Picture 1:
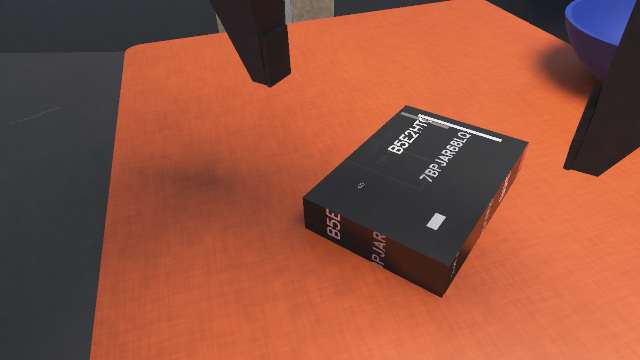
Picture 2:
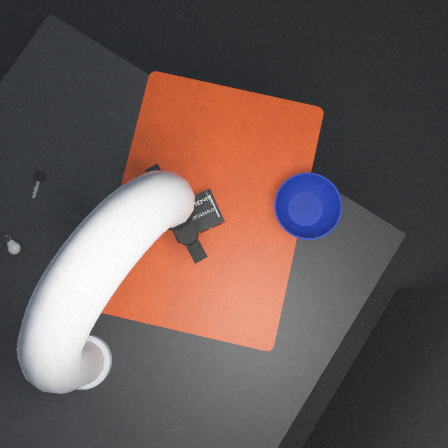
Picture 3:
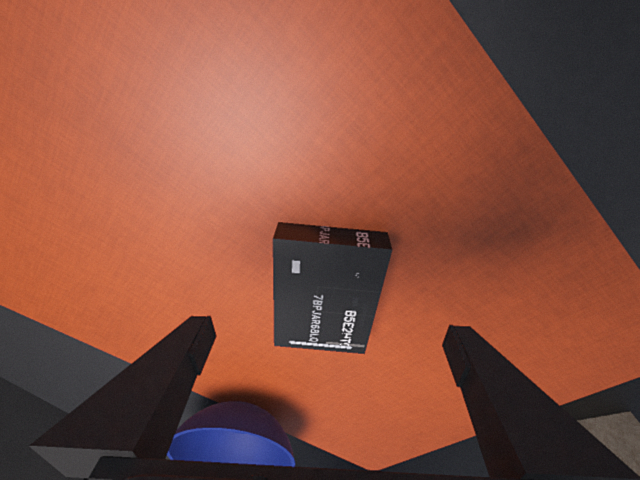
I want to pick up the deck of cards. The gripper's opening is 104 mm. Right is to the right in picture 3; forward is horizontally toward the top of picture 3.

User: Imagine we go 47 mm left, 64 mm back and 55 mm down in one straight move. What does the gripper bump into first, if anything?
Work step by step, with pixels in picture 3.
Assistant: Path of the gripper's tip: [328, 330] to [264, 325]
Height above the table: 57 mm to 3 mm
After 70 mm, a finger hits the deck of cards at [358, 323].
Answer: The deck of cards
